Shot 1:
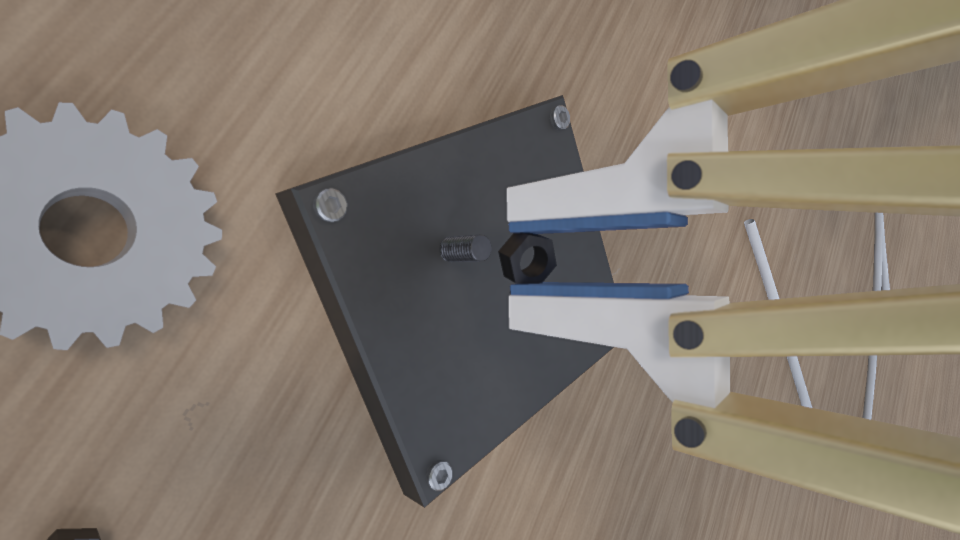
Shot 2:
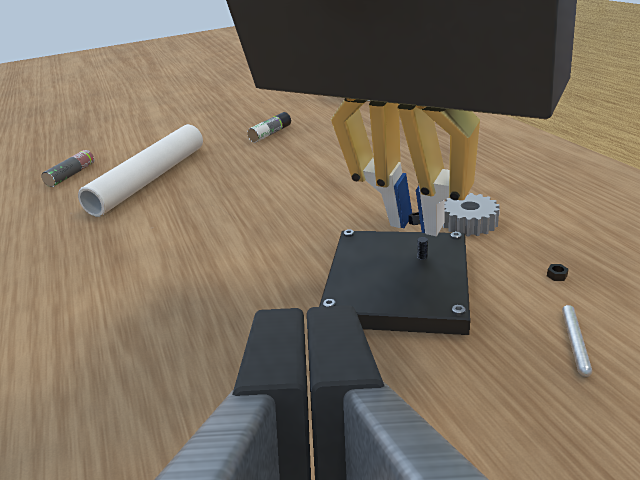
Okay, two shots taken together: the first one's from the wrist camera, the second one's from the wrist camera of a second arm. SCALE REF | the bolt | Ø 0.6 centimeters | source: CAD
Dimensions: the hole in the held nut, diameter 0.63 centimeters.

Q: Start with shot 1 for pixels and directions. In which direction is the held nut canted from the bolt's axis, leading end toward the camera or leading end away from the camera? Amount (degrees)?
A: Away, 12 degrees
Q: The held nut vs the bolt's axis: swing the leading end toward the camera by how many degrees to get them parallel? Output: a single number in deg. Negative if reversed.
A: 12
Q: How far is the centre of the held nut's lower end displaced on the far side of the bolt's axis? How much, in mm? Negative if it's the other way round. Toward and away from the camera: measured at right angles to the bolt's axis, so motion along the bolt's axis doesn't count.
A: 1.1
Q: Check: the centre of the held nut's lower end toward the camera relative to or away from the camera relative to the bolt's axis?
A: Away
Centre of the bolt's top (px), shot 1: (481, 247)
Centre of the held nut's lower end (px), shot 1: (520, 255)
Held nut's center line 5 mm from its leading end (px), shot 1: (533, 261)
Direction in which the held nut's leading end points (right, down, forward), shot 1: [-0.45, -0.27, 0.85]
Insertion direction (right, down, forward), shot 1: [-0.63, 0.00, 0.78]
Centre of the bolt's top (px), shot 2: (422, 239)
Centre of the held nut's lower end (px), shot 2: (419, 222)
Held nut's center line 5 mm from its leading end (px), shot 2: (417, 214)
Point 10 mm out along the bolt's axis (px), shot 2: (422, 223)
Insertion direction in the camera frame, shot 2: [0.08, 0.86, 0.51]
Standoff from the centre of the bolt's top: 10.9 mm
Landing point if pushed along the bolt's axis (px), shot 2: (418, 239)
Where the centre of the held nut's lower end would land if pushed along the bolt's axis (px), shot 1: (485, 255)
